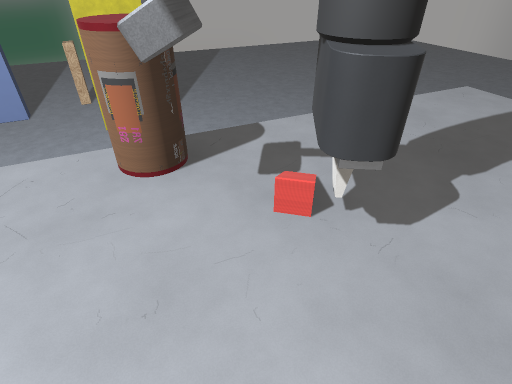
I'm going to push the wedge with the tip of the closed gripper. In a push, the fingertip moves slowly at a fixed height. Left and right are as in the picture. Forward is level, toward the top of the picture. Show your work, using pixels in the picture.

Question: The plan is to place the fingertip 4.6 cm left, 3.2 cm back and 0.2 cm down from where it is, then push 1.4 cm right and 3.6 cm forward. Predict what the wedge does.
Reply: Center of mass: (296, 187)
Path: (276, 221) to (292, 190)
The line of the push goes through the center of mass.
That leaves almost no lever to turn it.
Answer: It slides along with almost no turn.
